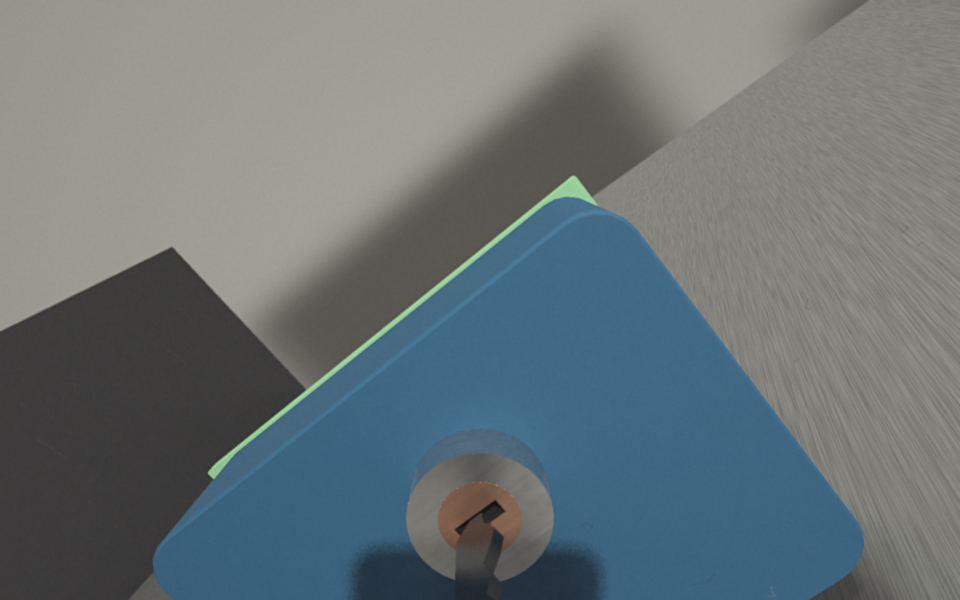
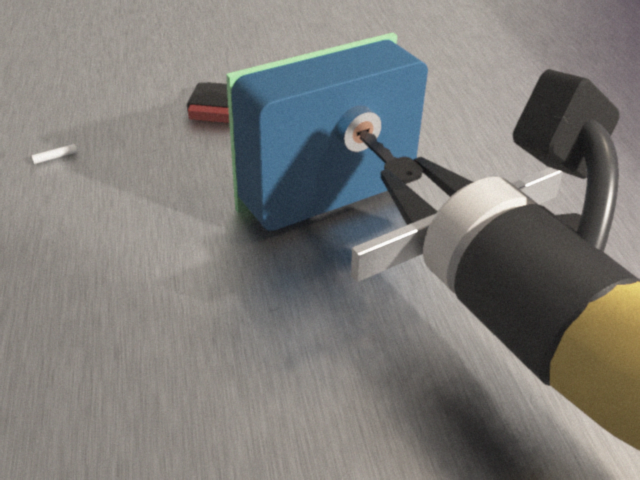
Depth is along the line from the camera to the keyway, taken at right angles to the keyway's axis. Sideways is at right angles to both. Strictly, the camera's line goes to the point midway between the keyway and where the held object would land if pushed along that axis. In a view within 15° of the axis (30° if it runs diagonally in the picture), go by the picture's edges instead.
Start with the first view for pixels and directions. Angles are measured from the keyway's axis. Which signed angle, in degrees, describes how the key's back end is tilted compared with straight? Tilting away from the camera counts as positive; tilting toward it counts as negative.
+2°
